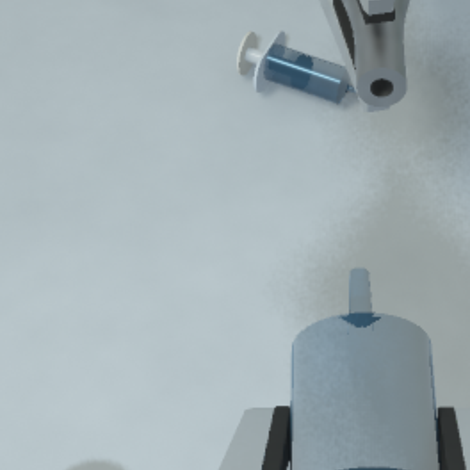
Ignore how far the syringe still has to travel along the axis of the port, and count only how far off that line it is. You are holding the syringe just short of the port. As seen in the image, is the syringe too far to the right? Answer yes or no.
No
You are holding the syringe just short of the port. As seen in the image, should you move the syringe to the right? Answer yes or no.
Yes
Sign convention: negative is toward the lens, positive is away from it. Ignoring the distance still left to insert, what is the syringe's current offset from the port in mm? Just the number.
-2.9
